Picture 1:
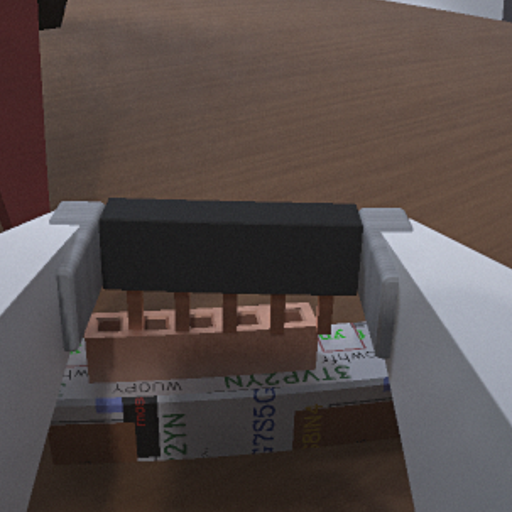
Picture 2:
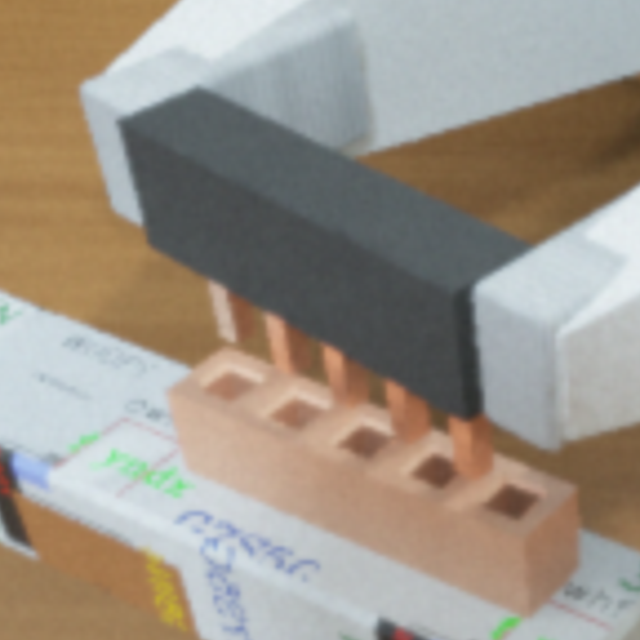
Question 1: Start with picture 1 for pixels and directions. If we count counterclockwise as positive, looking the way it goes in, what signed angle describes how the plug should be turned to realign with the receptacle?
9.2°
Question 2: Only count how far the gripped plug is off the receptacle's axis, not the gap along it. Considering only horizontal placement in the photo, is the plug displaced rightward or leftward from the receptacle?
It's displaced rightward.
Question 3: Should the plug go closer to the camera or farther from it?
Farther
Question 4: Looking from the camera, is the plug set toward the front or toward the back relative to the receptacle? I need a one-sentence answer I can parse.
It is set toward the front.
